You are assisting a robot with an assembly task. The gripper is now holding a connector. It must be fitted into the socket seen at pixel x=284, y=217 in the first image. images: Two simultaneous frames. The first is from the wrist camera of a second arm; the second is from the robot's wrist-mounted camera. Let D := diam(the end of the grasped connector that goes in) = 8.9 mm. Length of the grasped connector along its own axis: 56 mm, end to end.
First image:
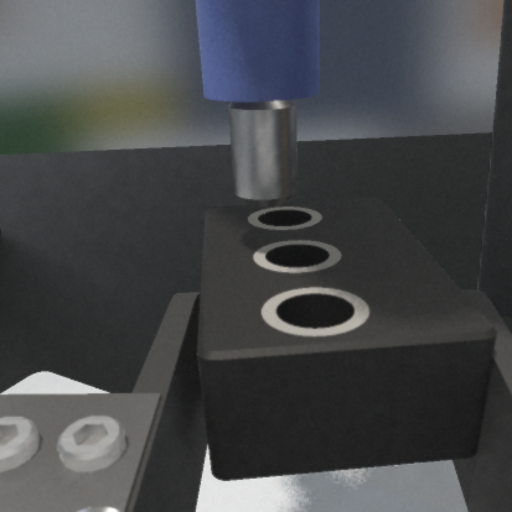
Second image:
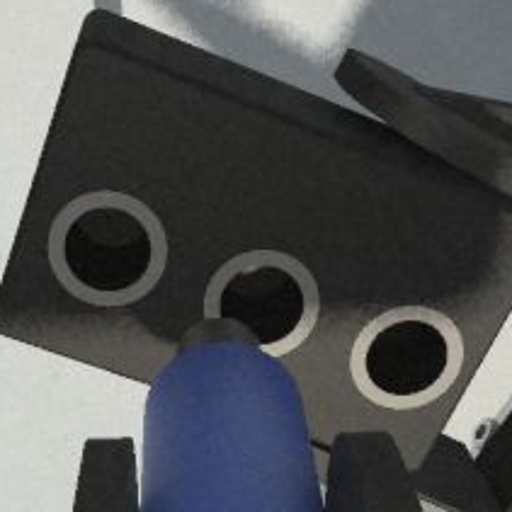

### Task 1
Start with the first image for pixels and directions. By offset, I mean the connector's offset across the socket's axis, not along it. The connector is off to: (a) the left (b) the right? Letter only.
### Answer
a

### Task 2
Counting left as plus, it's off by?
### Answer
2.7 mm

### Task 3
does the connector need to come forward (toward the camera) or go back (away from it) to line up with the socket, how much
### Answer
back, 14.0 mm

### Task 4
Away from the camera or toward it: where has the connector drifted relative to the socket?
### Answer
Toward it

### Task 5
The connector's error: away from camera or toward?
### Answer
Toward the camera.
